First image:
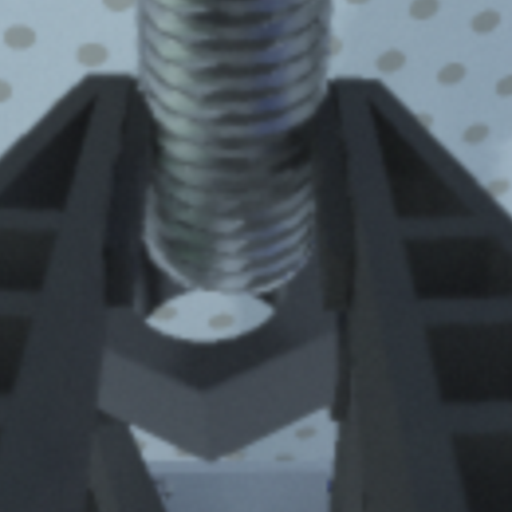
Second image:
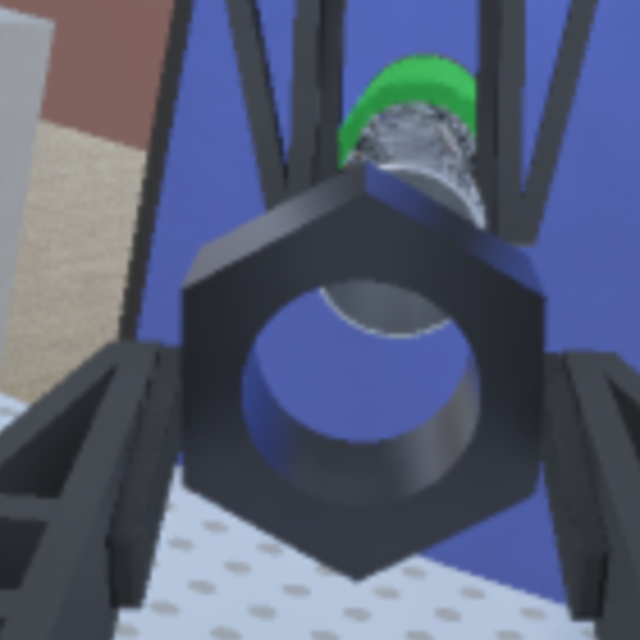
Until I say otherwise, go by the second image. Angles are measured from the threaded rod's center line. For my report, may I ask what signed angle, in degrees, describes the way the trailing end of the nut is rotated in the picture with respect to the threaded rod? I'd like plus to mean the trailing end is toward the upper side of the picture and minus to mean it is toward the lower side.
-3°
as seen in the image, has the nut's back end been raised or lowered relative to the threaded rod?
it's been lowered.
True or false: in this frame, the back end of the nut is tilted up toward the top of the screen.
False
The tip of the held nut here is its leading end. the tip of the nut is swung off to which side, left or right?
left
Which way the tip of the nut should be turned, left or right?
It should be turned to the right.
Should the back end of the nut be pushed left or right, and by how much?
Left, 3°
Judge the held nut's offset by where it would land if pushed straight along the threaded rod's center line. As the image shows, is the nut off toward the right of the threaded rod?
No
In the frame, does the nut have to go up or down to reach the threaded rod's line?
It has to go up in the frame.
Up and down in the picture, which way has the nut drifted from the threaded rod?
Down
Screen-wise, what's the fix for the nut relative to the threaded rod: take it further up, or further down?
Take it further up on the screen.
